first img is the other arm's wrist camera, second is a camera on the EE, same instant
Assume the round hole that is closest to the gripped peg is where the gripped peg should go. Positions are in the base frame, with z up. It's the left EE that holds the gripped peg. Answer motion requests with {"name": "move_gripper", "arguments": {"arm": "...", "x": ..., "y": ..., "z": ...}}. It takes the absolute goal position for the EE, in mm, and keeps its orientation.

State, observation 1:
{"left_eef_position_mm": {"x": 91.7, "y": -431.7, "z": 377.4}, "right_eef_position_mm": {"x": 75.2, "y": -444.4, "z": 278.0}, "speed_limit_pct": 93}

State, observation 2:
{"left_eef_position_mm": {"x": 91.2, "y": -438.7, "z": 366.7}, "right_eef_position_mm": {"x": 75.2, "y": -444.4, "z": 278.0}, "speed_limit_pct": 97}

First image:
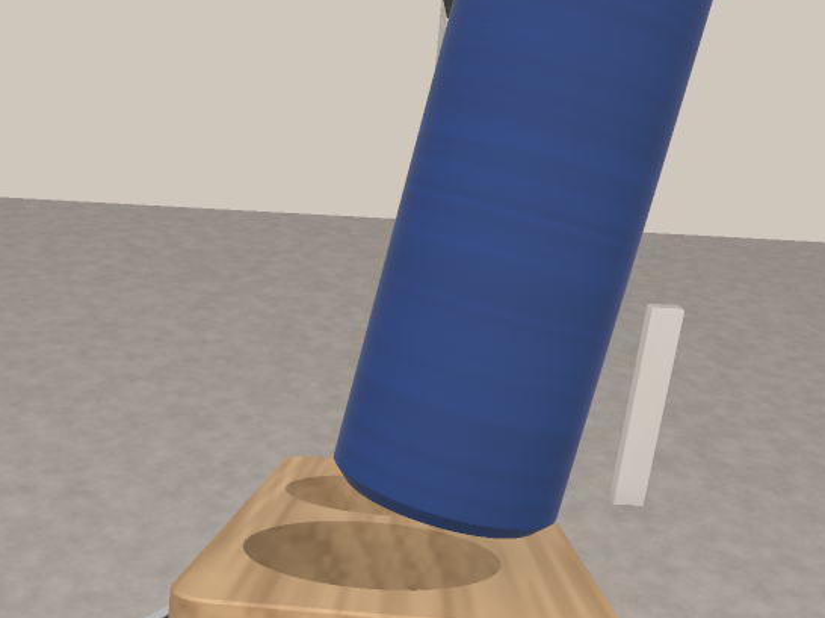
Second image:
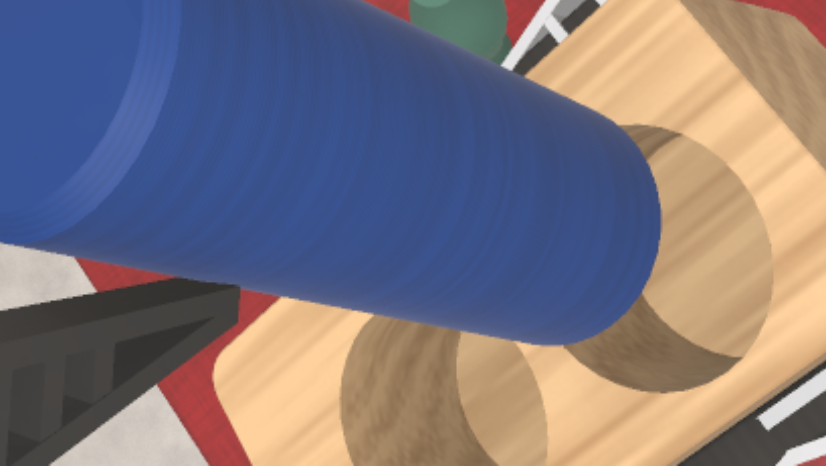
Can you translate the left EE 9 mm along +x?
{"name": "move_gripper", "arguments": {"arm": "left", "x": 100.2, "y": -438.7, "z": 366.7}}

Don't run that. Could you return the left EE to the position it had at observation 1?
{"name": "move_gripper", "arguments": {"arm": "left", "x": 91.7, "y": -431.7, "z": 377.4}}
